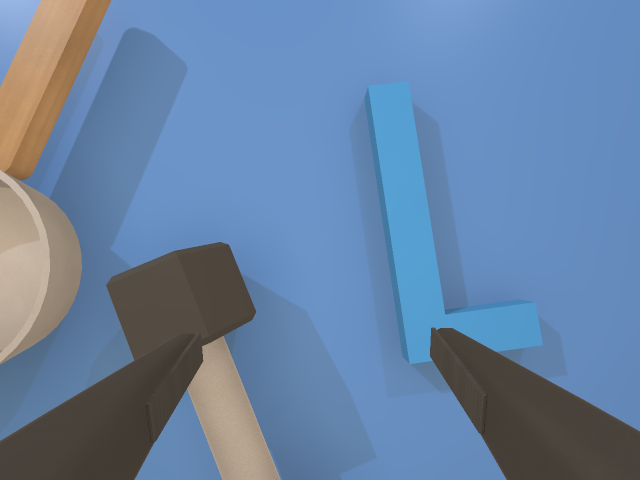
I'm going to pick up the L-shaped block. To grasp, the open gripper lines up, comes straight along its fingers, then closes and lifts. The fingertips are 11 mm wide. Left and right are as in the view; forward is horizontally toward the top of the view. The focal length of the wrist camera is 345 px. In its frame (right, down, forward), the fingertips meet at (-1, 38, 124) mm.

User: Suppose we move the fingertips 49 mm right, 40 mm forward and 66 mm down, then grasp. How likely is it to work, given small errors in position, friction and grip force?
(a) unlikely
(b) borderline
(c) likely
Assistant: c

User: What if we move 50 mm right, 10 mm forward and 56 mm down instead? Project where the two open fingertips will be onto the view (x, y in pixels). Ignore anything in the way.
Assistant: (333, 302) and (488, 299)

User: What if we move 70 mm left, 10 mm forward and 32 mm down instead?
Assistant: (70, 307) and (252, 303)
